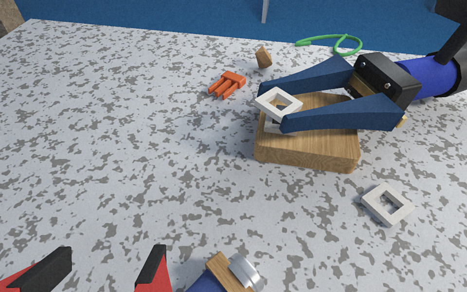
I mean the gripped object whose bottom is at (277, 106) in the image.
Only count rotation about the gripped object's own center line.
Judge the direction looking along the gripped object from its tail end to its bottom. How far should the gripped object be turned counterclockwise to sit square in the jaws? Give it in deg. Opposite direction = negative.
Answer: -24
